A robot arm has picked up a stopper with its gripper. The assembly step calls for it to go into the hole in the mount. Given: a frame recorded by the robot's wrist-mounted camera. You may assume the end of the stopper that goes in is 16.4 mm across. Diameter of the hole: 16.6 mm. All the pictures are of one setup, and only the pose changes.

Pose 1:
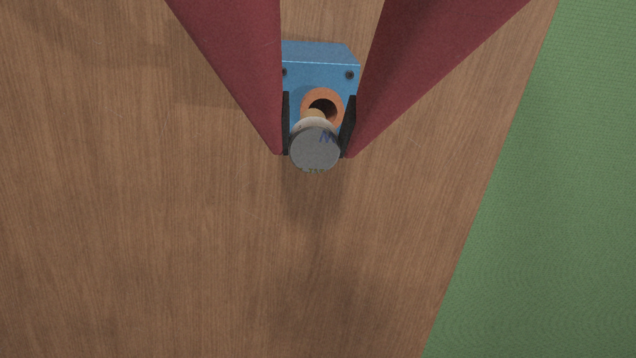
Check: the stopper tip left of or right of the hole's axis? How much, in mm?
Left, 5.9 mm
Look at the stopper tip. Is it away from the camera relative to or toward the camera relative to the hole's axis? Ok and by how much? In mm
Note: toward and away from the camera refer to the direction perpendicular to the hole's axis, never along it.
Toward, 1.4 mm
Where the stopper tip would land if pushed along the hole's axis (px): (311, 112)
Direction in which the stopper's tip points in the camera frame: [-0.02, -0.47, 0.88]

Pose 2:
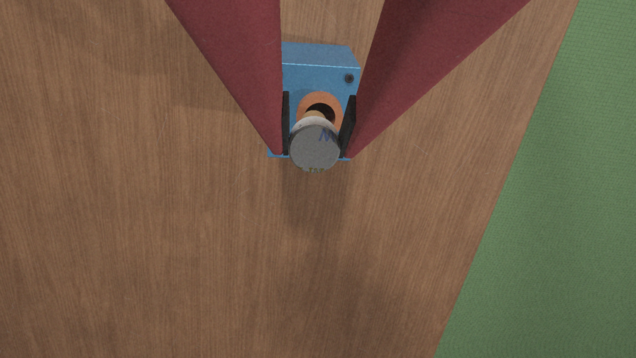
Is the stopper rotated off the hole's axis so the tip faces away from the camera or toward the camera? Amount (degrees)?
Away, 2 deg
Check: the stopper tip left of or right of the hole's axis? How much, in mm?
Left, 3.5 mm
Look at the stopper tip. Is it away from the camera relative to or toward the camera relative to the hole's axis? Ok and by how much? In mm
Away, 2.1 mm
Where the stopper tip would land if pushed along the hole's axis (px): (313, 122)
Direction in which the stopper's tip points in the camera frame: [-0.01, -0.43, 0.90]

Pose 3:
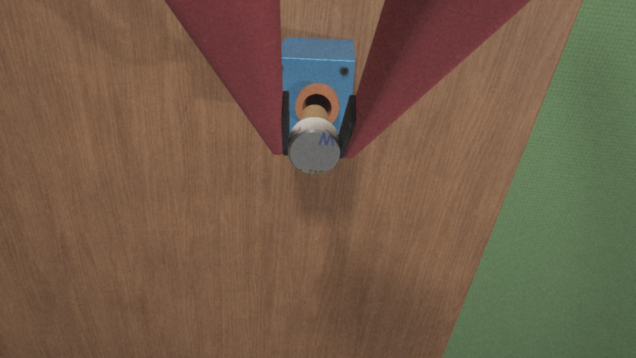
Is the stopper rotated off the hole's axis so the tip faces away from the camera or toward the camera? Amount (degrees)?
Toward, 4 deg
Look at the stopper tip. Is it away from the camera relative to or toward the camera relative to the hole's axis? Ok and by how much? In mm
Toward, 1.8 mm
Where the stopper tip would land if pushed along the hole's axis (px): (317, 105)
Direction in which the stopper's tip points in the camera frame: [0.00, -0.54, 0.84]

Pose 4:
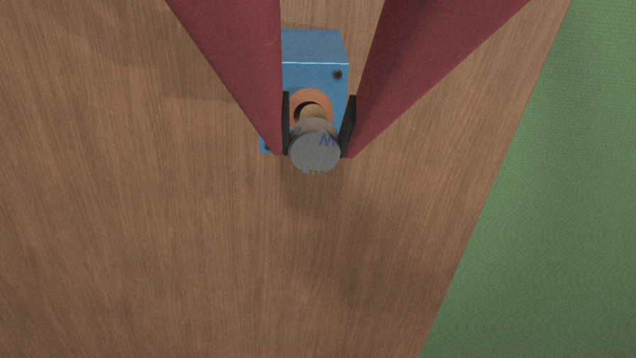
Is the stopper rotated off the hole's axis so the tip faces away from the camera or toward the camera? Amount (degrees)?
0 deg
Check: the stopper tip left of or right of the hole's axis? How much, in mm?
Right, 1.9 mm
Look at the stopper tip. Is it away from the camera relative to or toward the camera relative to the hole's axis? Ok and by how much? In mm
0.0 mm
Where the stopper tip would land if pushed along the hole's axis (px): (312, 116)
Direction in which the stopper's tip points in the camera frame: [-0.02, -0.56, 0.83]

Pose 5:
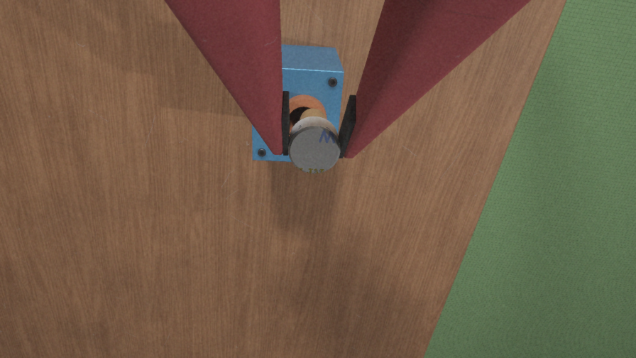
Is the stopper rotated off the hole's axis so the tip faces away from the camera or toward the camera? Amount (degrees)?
0 deg
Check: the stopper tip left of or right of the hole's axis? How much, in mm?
Right, 5.0 mm
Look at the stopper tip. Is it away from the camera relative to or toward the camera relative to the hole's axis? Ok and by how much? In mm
Toward, 0.8 mm
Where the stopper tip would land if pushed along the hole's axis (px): (313, 120)
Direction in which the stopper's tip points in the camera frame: [-0.02, -0.47, 0.88]

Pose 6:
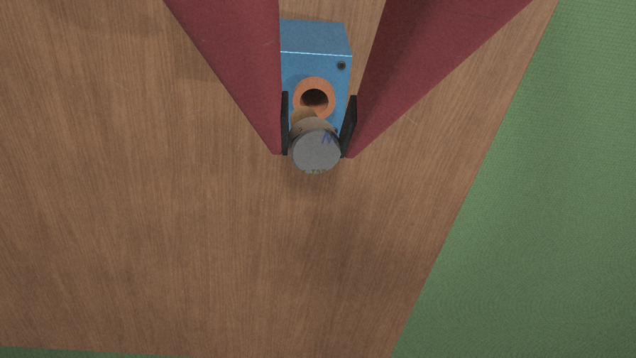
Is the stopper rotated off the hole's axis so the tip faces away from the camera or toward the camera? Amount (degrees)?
Away, 5 deg
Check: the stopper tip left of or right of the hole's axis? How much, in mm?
Left, 6.0 mm
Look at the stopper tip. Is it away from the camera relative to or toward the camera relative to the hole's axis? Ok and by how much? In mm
Toward, 2.7 mm
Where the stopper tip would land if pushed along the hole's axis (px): (303, 97)
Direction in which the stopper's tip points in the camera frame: [-0.19, -0.52, 0.84]

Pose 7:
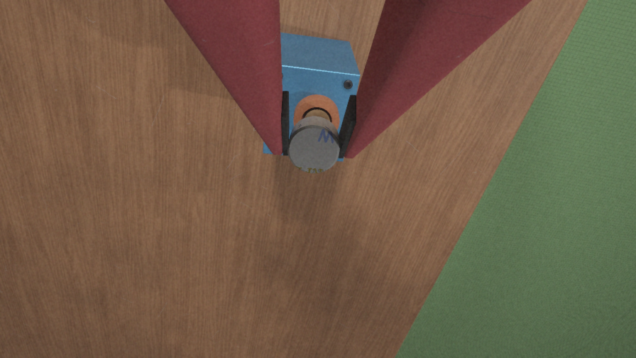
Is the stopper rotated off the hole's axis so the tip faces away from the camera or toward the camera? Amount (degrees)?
Away, 7 deg
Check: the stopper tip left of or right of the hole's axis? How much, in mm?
Right, 0.2 mm
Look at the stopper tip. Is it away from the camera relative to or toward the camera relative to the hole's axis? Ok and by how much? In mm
Toward, 1.7 mm
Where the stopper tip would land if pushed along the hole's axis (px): (316, 118)
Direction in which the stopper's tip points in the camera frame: [0.05, -0.45, 0.89]
